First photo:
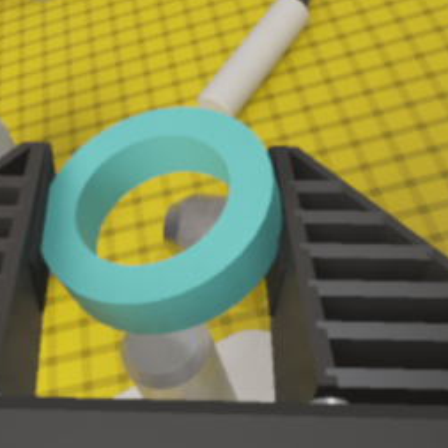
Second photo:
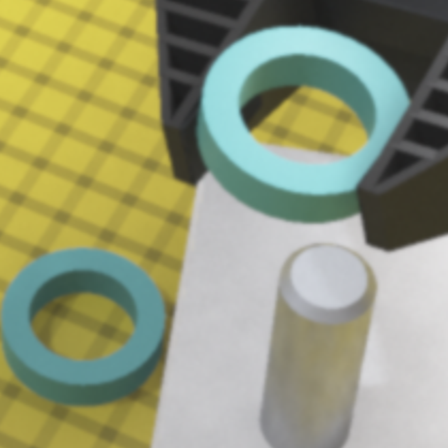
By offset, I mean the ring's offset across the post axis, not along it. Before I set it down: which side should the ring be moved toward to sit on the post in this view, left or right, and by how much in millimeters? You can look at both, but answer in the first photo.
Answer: Left, 8.7 millimeters
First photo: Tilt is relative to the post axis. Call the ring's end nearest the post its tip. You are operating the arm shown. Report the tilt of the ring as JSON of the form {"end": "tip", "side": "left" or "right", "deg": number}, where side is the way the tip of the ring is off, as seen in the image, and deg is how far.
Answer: {"end": "tip", "side": "right", "deg": 3}
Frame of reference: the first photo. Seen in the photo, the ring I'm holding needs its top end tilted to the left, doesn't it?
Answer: No
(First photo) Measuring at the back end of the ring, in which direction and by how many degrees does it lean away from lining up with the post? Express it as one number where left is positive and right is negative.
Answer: +3°
